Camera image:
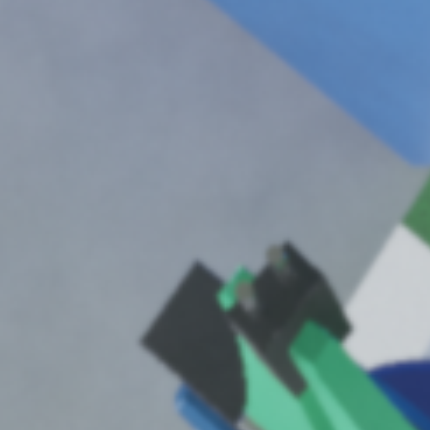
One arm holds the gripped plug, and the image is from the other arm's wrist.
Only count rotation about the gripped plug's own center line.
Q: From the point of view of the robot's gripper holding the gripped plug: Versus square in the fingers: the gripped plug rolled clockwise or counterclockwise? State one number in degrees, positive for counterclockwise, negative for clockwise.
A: 7
